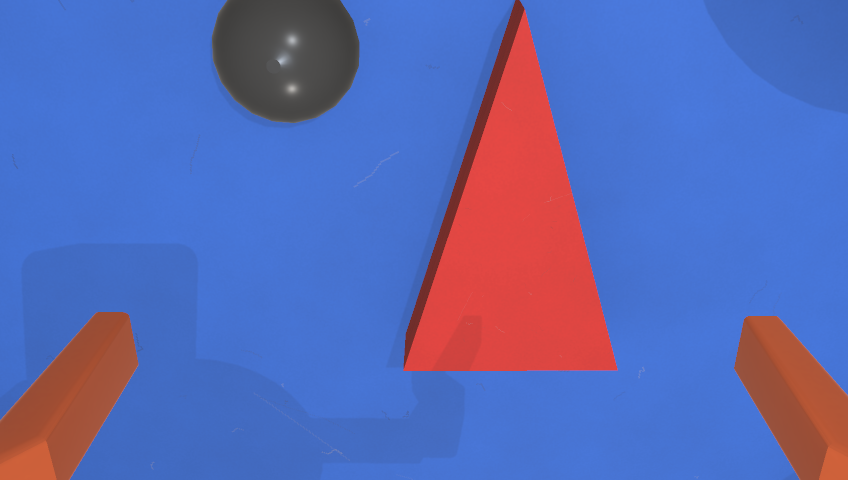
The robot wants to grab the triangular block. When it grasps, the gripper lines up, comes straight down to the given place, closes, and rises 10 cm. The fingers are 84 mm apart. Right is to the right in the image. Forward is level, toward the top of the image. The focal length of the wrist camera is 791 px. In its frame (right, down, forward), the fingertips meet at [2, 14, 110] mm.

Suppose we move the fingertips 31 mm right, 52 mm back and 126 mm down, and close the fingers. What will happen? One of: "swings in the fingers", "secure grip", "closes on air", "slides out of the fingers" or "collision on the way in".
secure grip

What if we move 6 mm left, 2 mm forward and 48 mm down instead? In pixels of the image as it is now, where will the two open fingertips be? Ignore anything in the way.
[187, 196] and [623, 198]

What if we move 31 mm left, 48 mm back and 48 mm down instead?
[103, 405] and [483, 408]

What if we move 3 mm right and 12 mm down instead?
[181, 300] and [733, 303]

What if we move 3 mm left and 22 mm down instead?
[161, 266] and [672, 268]
